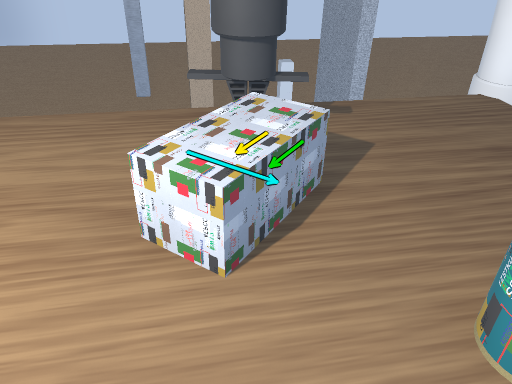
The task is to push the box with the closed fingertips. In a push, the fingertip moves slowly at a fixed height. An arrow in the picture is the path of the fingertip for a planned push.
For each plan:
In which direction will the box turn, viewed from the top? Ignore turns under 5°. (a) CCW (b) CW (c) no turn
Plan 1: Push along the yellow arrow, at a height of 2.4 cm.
a
